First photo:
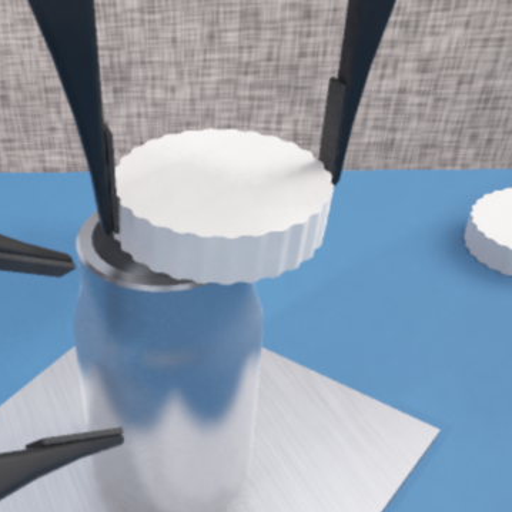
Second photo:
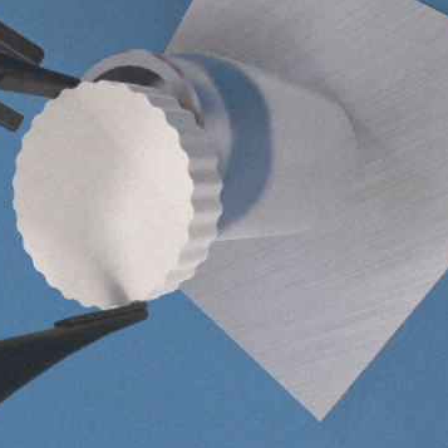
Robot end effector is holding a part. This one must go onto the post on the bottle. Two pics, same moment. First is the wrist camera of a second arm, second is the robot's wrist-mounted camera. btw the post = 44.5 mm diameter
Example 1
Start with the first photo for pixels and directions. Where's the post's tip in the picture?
(164, 233)

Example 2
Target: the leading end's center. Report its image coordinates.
(215, 222)

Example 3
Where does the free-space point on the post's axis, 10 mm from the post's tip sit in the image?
(163, 198)

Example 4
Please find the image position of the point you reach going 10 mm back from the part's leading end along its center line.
(218, 186)

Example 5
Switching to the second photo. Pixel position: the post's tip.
(122, 141)

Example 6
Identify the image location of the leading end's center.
(125, 193)

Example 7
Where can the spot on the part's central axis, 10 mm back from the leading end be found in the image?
(99, 195)

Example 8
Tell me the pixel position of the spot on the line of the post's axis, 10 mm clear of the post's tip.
(96, 138)

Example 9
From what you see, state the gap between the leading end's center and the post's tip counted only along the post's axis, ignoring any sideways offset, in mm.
1.5 mm

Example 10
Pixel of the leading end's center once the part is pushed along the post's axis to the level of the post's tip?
(129, 193)

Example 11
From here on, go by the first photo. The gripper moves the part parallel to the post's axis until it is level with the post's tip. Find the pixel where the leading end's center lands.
(215, 227)

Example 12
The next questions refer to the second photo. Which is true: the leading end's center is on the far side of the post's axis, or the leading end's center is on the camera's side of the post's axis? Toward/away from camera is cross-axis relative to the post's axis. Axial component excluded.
Camera's side

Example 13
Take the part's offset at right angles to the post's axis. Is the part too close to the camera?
Yes.

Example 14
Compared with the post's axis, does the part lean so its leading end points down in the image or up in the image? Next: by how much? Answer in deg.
Up, 3°
